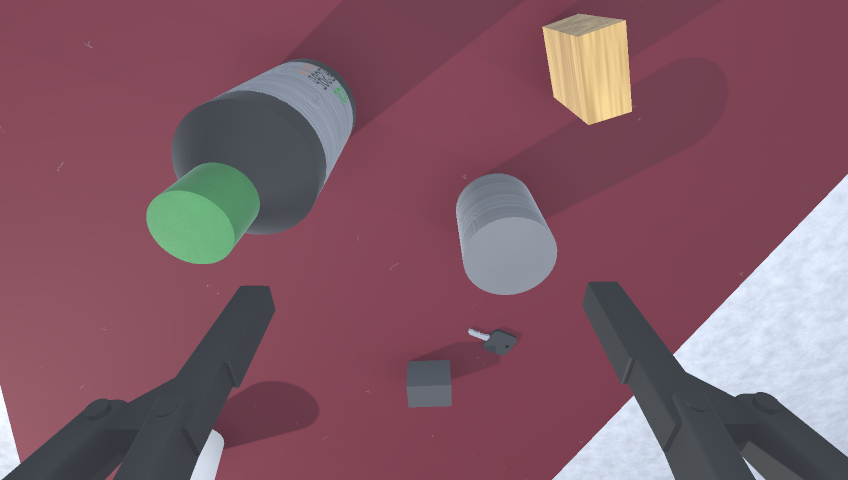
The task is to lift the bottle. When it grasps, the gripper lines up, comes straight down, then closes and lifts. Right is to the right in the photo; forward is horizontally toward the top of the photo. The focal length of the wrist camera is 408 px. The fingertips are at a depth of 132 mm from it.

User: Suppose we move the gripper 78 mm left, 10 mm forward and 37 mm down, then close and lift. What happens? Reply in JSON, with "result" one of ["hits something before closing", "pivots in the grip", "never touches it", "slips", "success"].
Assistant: {"result": "success"}

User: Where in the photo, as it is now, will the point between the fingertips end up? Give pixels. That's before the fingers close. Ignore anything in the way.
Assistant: (225, 214)

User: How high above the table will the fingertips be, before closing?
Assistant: 140 mm
